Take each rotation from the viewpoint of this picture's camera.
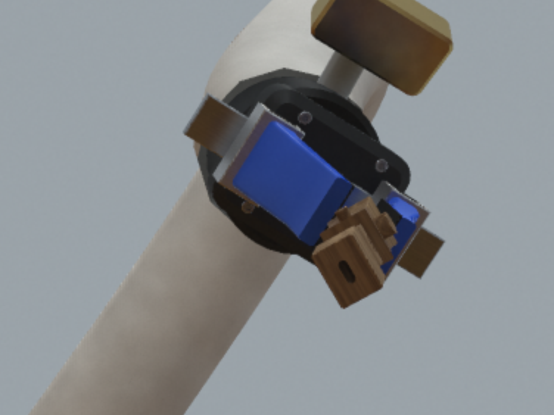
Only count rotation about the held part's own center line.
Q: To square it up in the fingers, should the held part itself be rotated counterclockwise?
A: yes
